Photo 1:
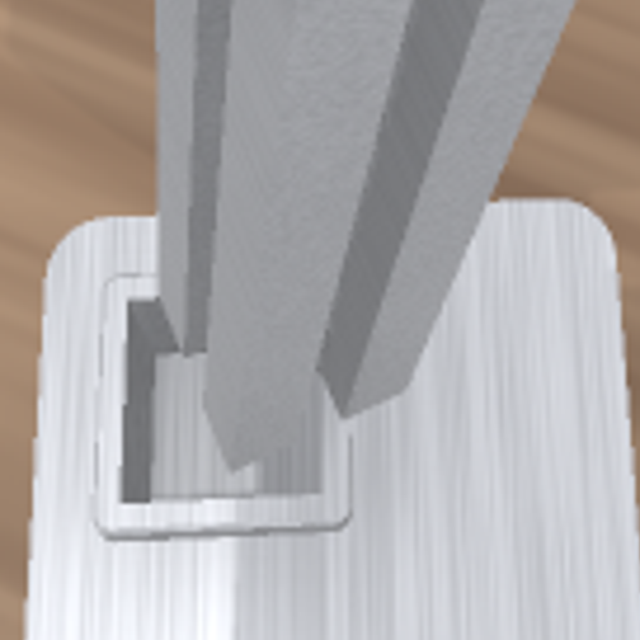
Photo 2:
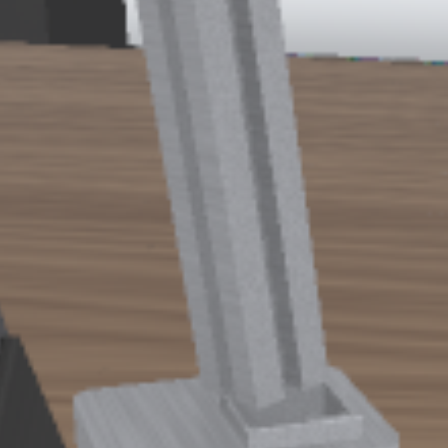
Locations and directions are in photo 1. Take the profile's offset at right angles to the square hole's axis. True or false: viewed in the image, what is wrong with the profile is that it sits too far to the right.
True
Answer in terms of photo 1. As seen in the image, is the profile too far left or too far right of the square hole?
Too far right
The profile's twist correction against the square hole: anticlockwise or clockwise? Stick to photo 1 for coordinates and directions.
The twist correction is clockwise.
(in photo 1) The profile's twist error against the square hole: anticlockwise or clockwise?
The twist error is anticlockwise.
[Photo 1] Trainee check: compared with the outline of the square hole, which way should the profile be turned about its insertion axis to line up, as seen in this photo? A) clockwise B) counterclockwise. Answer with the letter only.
A
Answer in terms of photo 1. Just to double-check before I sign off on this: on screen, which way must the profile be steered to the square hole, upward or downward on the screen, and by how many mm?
Downward, 3.0 mm
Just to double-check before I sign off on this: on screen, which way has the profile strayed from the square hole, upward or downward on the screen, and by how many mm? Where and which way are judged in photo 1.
Upward, 3.0 mm
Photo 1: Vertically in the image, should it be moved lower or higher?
Lower
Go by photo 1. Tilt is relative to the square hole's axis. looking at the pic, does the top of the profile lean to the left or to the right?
right
